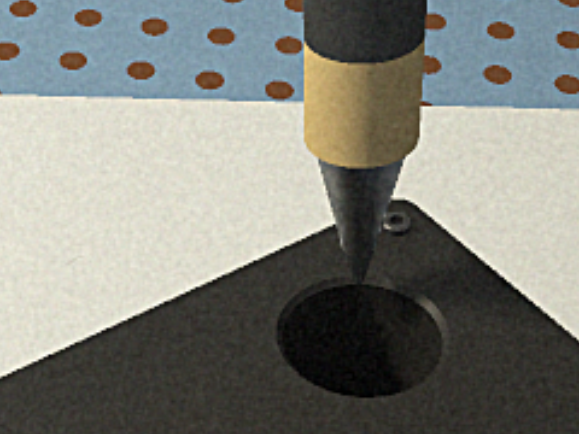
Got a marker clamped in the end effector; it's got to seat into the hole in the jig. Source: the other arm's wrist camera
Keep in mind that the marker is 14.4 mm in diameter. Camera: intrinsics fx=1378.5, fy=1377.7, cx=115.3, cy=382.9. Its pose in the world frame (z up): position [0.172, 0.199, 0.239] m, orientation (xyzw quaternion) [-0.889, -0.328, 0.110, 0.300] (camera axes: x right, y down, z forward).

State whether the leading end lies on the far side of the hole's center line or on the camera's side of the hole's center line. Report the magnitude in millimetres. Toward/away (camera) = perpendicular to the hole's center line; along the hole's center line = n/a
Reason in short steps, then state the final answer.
Leading end at (357, 281), hole at (362, 334)
Gap along the axis ≈ 1.9 mm
Pushed straight in, it lands at (356, 291)
Its miss has a component of 41.7 px away from the camera
Scale that way ≈ 5.1 px/mm
Offset = 41.7 / 5.1 = 8.2 mm
Answer: Far side, 8.2 mm
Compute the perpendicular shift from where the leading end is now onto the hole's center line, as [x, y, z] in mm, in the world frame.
[5.2, -6.4, 0.8]
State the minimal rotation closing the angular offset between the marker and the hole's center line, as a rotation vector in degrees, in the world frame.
[2, 5, 0]
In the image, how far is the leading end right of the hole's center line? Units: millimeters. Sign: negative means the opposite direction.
-1.4
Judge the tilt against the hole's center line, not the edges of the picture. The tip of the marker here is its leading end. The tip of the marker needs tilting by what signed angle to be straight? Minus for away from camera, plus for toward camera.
-5°
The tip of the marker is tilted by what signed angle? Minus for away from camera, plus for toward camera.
+5°
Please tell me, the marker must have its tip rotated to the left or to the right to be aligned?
To the left.
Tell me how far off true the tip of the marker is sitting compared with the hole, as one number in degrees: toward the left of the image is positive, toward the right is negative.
-3°
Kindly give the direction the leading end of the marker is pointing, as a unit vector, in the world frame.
[0.20, -0.08, -0.98]
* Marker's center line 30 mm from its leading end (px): (362, 90)
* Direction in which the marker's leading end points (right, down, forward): [0.10, 0.74, 0.67]
